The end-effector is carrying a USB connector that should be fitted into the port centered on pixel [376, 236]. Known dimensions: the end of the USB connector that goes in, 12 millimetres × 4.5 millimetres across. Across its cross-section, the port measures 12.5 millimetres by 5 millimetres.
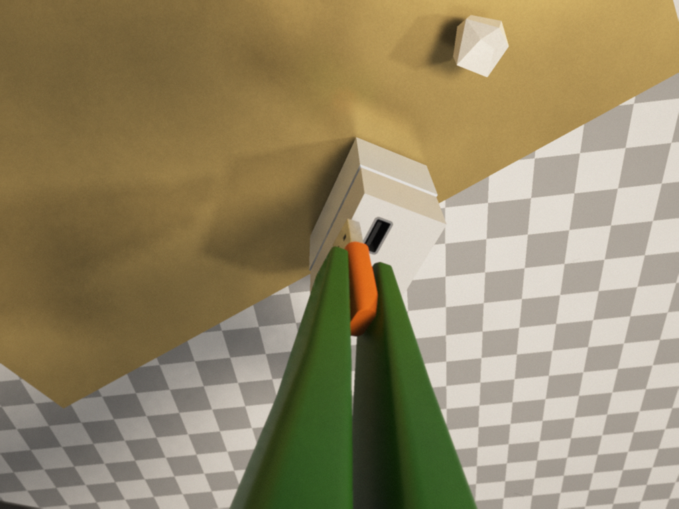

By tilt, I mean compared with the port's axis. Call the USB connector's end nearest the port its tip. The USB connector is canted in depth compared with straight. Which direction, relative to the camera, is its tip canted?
Toward the camera
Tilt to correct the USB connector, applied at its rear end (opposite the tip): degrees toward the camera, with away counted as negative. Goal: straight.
10°
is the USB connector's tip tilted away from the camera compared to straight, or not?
no
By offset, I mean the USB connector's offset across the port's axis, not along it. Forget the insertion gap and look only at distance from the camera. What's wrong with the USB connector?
Too close to the camera.
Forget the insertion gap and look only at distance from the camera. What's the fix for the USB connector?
Move it away from the camera.
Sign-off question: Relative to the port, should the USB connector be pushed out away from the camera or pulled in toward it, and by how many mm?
Out away from the camera, 4.7 mm
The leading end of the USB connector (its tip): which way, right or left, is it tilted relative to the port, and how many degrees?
Left, 3°
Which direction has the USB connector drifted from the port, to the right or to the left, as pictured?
It has drifted to the left.
